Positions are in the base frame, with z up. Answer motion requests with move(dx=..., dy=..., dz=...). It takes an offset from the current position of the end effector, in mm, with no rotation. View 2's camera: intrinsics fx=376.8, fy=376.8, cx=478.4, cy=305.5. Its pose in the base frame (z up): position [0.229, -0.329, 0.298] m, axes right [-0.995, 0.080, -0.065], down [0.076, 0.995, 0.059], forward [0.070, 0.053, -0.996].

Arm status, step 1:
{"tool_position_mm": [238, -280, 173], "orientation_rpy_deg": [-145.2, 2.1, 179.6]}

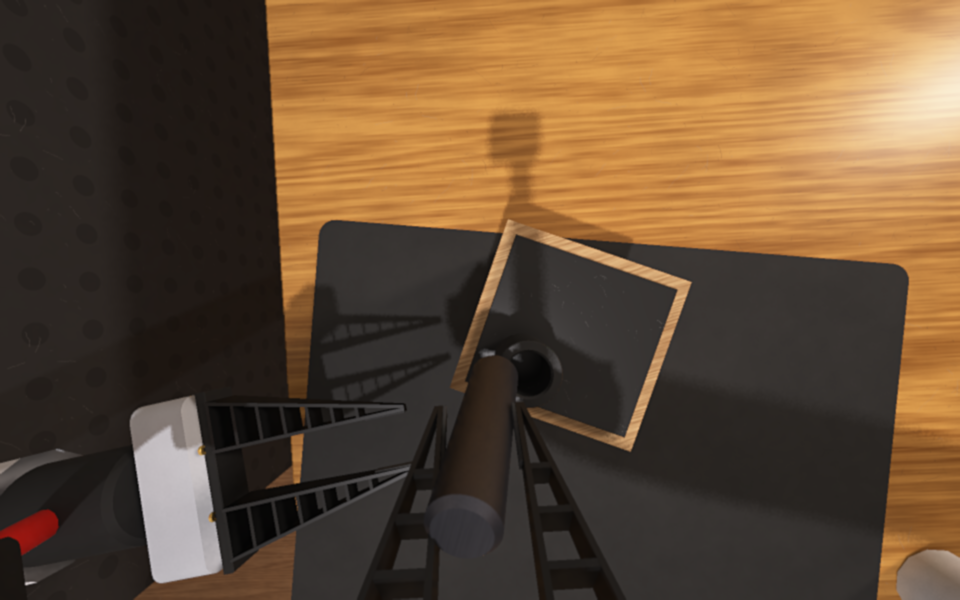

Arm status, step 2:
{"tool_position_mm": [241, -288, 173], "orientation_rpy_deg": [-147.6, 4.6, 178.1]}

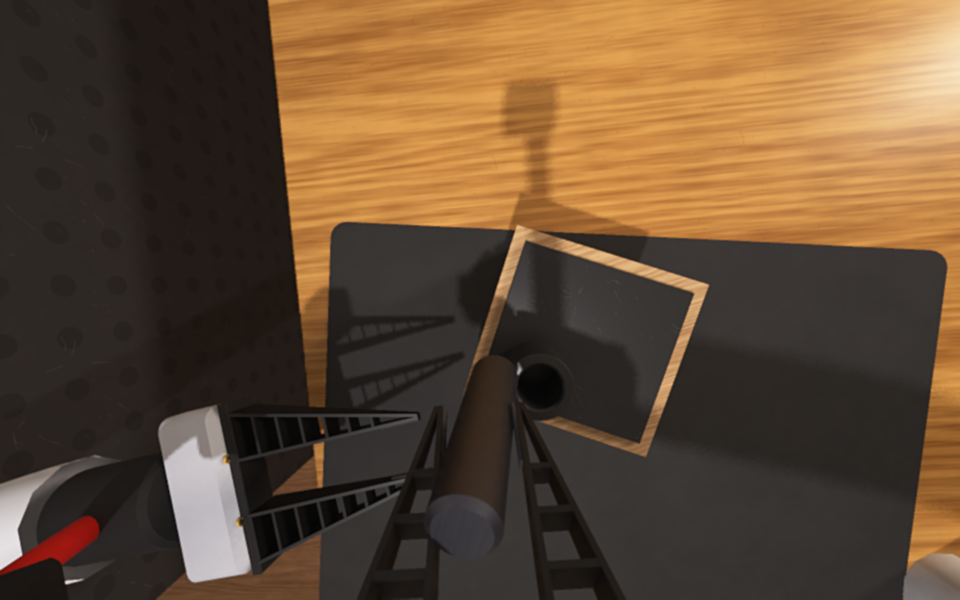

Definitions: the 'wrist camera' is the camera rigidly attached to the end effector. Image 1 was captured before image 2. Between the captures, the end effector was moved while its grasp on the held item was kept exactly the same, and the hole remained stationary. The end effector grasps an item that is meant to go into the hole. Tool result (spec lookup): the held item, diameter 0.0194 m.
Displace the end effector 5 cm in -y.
move(dx=0, dy=-50, dz=0)
